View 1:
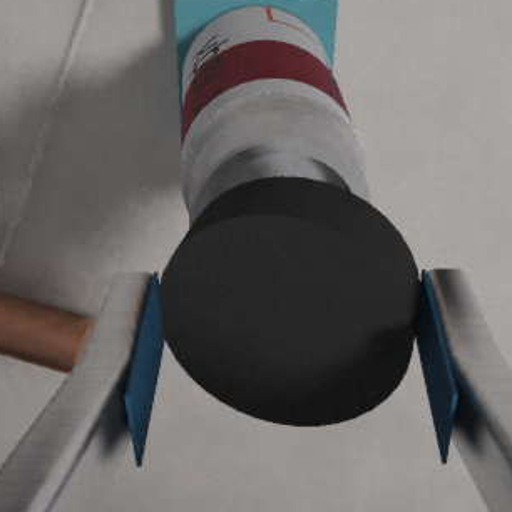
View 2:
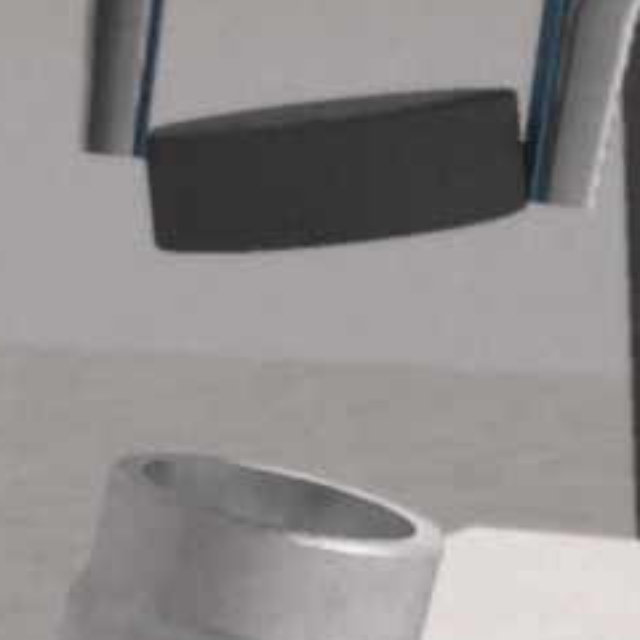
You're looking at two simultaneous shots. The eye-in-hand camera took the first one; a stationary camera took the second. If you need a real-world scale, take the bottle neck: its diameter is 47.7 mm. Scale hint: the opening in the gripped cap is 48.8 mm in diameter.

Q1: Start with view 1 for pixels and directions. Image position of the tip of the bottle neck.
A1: (281, 221)
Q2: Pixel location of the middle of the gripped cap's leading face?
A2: (298, 285)
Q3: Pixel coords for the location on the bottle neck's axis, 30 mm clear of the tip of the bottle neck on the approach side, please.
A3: (293, 291)
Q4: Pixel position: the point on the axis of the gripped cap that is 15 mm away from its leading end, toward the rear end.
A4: (282, 326)
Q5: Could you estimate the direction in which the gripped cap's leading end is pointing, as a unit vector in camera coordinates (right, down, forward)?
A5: [0.22, -0.55, 0.80]
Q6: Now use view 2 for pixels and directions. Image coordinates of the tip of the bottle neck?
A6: (279, 498)
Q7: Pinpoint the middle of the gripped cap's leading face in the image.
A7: (339, 226)
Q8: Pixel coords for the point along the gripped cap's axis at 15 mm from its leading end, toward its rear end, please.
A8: (329, 119)
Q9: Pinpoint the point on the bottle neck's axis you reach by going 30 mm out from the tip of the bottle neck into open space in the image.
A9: (328, 291)
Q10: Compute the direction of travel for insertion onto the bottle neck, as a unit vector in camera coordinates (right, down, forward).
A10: [-0.20, 0.95, 0.22]
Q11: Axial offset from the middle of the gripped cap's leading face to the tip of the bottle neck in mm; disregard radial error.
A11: 38.2 mm
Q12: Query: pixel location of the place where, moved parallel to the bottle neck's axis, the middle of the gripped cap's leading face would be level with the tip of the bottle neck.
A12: (277, 487)
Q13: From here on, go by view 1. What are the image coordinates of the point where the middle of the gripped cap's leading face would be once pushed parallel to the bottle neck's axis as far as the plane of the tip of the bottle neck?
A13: (281, 194)
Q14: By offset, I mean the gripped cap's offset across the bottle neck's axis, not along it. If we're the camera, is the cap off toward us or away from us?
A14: toward us
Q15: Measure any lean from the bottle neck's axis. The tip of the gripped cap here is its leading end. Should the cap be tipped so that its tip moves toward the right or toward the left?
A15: Its tip should move toward the left.
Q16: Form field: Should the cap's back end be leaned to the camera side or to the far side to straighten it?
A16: The back end should be leaned 5° to the far side.
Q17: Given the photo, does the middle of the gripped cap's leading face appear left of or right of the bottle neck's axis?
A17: right
